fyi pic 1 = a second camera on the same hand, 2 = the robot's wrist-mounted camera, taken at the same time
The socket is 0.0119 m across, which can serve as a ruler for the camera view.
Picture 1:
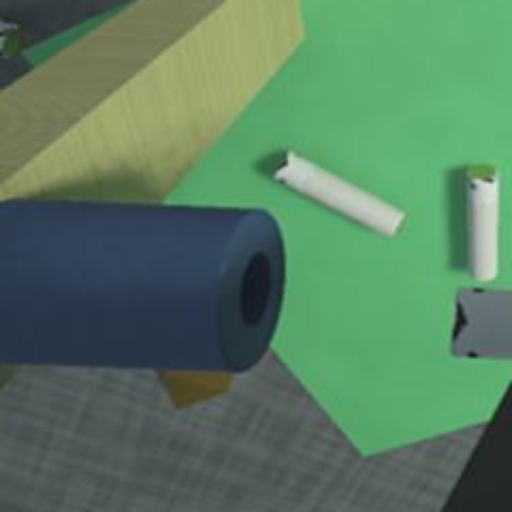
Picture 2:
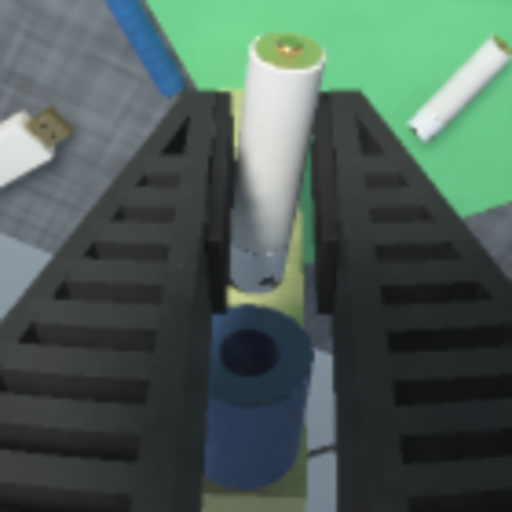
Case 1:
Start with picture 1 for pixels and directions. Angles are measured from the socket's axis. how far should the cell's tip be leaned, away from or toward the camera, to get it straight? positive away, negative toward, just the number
+6°
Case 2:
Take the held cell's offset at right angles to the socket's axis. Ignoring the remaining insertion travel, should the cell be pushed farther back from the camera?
Yes.
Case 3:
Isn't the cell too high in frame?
No
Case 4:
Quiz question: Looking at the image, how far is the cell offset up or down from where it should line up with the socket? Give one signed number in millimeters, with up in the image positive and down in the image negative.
-3.6 mm
